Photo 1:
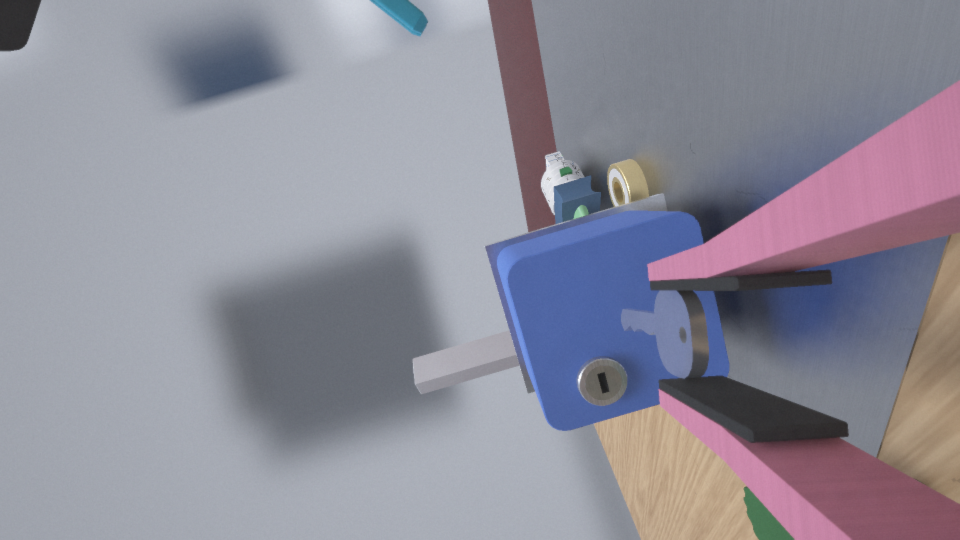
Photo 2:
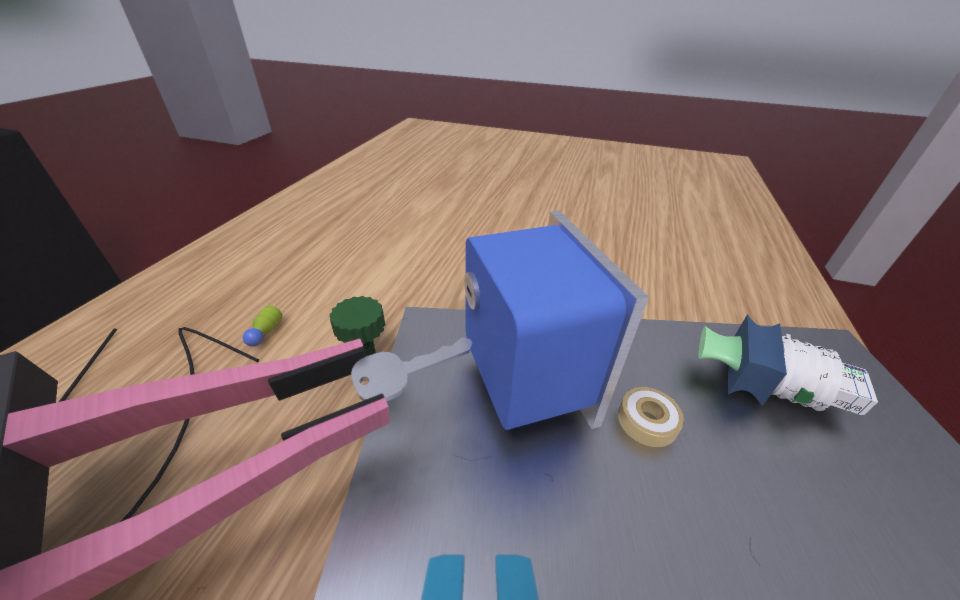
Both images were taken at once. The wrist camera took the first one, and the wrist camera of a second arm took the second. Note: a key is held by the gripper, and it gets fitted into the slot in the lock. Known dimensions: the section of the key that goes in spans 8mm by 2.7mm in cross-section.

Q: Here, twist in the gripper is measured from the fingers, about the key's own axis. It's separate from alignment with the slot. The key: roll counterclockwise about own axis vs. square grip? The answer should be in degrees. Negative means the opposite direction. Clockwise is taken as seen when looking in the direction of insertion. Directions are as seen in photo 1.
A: 0
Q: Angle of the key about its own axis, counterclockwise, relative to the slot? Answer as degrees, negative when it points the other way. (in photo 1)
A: -12
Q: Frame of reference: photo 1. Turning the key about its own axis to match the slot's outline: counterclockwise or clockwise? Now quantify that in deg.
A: counterclockwise, 12°
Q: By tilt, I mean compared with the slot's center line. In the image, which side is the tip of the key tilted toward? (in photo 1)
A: Right
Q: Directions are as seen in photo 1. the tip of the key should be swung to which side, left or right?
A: left
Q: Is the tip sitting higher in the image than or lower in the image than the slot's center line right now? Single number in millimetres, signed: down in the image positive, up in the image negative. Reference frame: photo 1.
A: -26.3
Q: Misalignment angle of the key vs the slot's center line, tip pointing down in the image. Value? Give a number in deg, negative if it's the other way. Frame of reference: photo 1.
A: +11
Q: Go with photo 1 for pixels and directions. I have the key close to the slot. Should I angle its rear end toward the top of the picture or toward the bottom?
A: Bottom
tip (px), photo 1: (624, 319)
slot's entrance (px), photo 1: (603, 382)
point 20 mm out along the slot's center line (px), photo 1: (622, 406)
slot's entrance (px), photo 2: (469, 291)
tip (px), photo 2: (471, 342)
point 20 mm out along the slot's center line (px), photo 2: (430, 298)
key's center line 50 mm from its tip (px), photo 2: (368, 381)
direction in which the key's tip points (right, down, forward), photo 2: [0.87, -0.29, 0.40]
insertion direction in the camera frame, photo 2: [0.95, -0.18, 0.25]
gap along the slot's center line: 6.2 mm
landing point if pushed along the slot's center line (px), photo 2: (483, 339)
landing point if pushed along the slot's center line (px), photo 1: (618, 315)
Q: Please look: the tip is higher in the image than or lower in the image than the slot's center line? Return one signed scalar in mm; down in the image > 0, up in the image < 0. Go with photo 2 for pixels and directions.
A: +25.0
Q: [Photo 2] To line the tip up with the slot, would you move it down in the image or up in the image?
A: up
